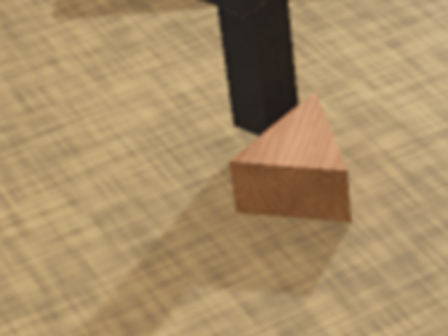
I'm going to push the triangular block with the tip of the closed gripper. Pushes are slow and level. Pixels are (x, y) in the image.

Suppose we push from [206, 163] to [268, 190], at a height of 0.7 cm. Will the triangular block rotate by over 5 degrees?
Yes

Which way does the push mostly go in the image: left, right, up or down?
right
